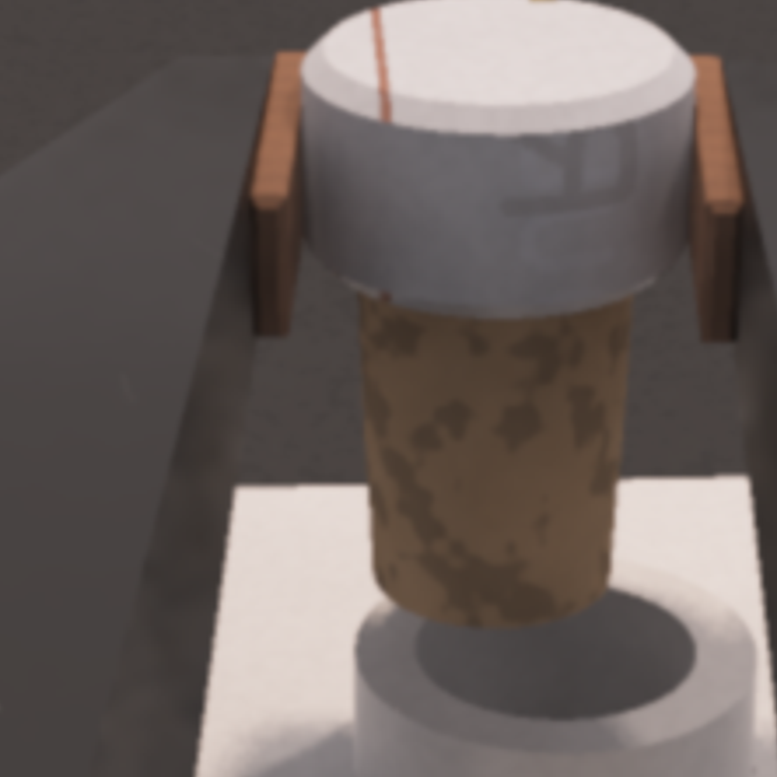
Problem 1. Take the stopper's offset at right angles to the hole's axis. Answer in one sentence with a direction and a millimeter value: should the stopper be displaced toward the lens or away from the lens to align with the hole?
It should be displaced 1.9 mm toward the lens.
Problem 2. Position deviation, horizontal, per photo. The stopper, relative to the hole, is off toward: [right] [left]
Left
